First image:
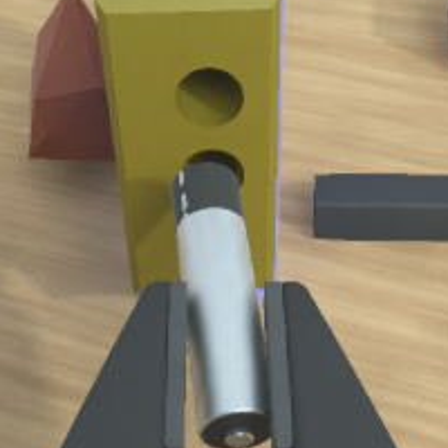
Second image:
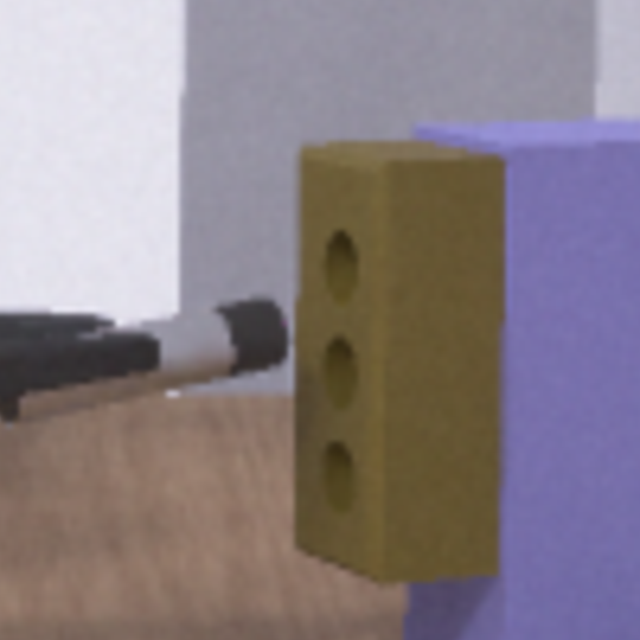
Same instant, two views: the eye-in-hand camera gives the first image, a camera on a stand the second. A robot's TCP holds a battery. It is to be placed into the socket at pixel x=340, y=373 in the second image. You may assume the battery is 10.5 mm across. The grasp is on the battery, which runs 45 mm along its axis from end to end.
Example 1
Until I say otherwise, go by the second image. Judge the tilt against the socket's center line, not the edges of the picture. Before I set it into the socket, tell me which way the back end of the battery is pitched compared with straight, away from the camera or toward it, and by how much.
Toward the camera by 4.5°
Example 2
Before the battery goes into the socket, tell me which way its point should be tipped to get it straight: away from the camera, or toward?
Toward
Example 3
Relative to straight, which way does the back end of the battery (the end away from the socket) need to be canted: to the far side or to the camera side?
Far side
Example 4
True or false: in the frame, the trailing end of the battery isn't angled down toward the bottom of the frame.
False
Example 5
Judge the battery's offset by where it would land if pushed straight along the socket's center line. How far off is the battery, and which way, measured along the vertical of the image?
7 mm toward the top
